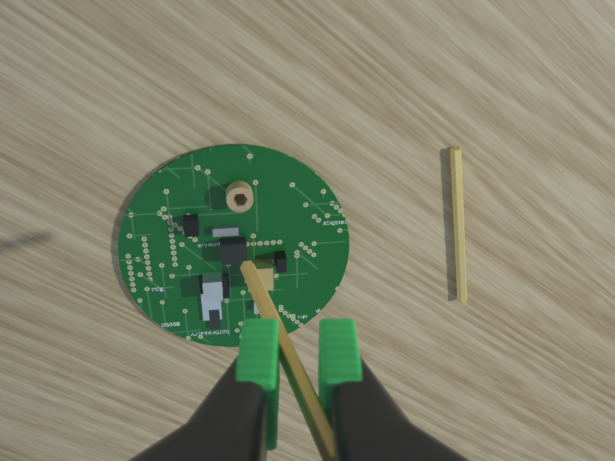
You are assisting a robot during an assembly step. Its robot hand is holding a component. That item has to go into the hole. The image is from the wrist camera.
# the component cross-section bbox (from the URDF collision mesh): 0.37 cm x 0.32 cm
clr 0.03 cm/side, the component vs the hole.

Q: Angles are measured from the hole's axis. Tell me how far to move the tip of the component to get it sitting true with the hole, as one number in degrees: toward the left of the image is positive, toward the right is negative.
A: -9°
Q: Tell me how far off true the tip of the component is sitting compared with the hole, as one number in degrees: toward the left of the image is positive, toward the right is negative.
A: 9°
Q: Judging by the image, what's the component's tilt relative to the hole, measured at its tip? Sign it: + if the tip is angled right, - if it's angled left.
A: -9°
